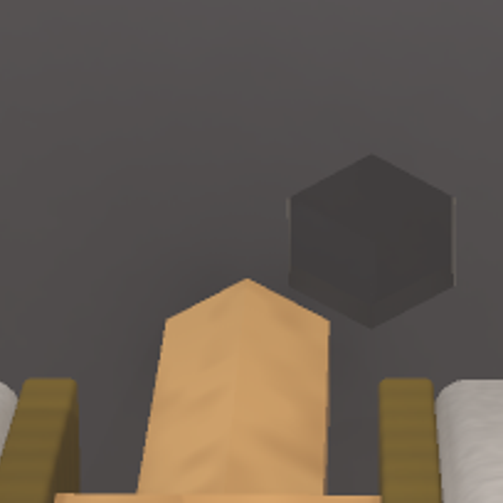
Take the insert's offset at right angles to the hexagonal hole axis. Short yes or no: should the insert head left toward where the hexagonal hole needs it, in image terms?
No
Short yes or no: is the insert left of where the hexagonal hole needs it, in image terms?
Yes
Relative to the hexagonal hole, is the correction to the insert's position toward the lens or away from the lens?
Toward the lens
